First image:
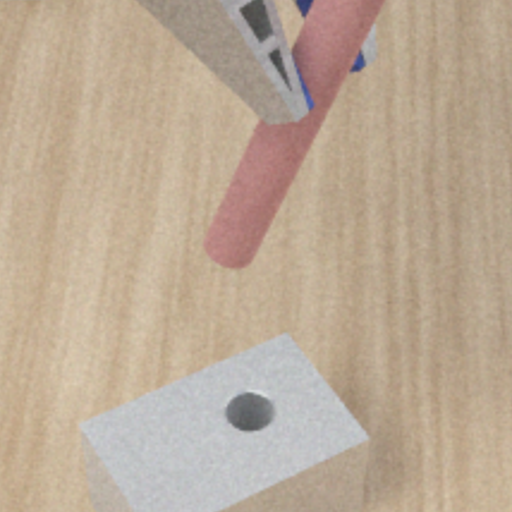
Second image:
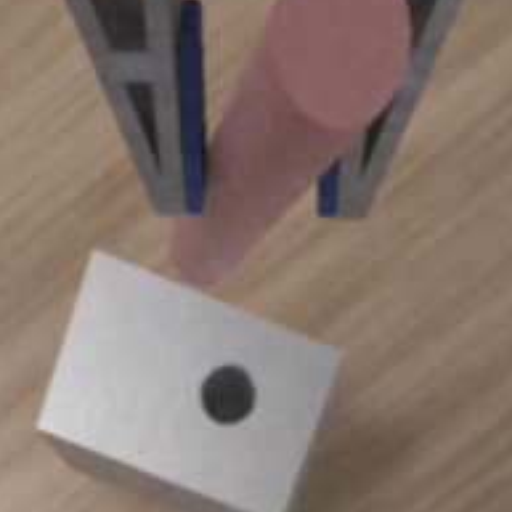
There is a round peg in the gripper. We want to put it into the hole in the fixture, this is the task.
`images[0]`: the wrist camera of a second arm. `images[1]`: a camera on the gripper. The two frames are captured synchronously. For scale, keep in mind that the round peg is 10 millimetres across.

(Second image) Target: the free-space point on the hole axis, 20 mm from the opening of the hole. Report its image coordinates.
(222,354)
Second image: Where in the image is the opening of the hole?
(227,394)
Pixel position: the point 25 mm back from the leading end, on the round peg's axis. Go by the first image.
(274,154)
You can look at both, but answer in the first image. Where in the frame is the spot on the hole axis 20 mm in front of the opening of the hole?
(250,350)
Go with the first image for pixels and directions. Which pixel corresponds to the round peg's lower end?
(228,248)
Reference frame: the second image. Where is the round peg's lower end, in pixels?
(203,245)
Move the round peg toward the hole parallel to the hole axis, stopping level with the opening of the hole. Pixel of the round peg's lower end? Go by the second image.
(220,370)
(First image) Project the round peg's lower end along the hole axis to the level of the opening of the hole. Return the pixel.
(230,404)
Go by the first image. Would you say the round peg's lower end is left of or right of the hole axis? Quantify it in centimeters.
0.4 cm left
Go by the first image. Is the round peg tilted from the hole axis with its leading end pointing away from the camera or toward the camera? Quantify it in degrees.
1 deg away
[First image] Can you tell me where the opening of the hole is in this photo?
(250,410)
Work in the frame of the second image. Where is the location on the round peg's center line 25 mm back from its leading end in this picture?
(230,204)
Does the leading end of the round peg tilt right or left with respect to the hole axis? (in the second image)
Left
